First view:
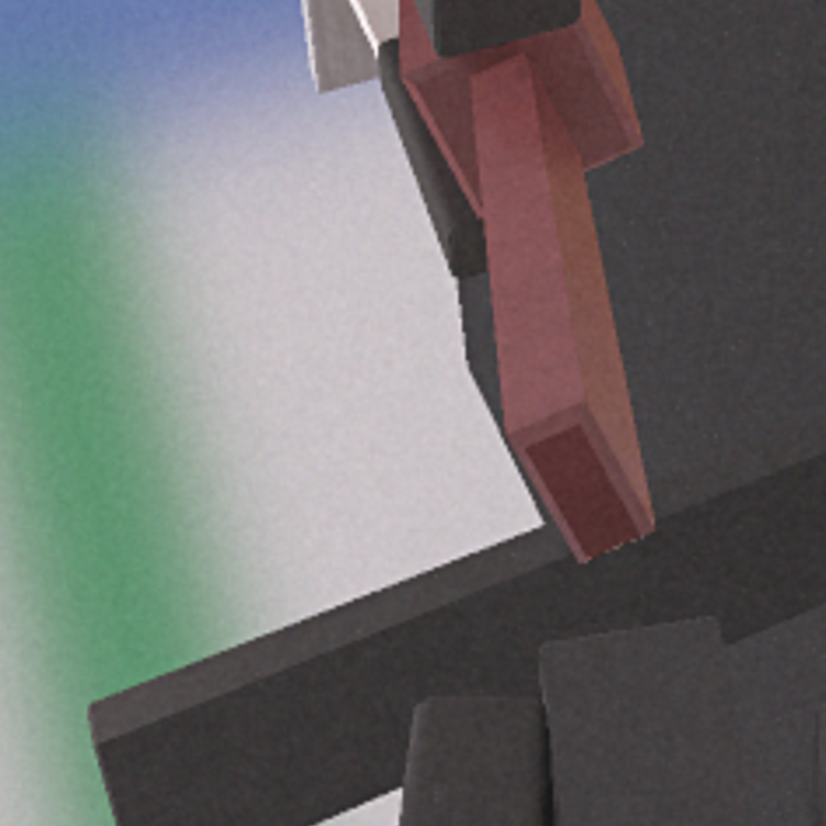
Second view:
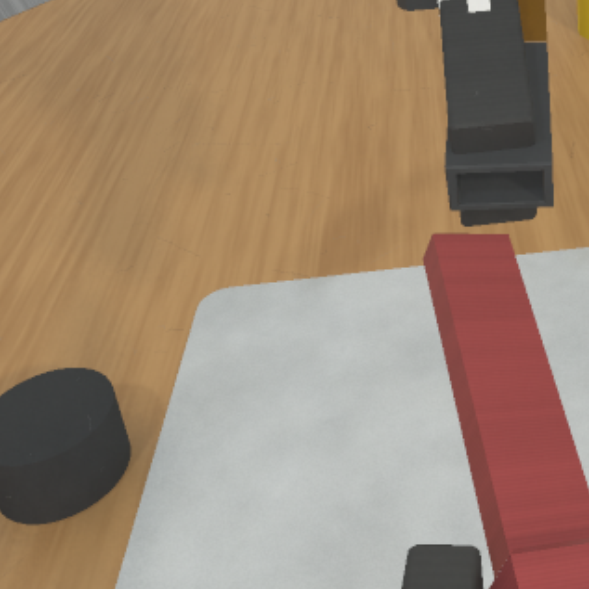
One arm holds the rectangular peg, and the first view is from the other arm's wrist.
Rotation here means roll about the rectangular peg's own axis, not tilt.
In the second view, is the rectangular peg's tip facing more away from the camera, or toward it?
away
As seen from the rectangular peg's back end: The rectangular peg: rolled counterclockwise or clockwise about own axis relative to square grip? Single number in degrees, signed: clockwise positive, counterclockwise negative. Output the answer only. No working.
22
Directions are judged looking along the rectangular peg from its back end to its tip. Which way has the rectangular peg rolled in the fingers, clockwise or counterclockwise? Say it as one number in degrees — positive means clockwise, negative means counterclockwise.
22
